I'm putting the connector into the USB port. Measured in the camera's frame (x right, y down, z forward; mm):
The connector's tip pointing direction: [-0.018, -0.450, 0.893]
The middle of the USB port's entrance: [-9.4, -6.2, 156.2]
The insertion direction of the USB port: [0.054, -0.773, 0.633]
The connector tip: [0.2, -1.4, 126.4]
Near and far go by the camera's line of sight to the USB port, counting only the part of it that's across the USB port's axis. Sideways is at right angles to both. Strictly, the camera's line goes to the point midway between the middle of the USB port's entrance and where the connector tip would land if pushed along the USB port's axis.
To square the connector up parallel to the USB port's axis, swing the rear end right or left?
Left

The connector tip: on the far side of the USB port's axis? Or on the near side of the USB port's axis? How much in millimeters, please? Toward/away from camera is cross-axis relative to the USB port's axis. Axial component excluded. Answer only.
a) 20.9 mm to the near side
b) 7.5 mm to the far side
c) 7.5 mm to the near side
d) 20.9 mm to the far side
a

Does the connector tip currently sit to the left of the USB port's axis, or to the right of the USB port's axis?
Right

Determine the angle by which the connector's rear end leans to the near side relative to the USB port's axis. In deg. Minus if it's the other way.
24
